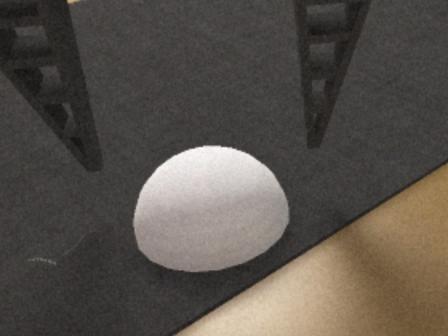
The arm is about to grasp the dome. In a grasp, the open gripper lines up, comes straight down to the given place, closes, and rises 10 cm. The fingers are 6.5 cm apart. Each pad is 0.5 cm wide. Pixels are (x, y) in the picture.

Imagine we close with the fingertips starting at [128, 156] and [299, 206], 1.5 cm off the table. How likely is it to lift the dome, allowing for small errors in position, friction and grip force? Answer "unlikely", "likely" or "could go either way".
could go either way
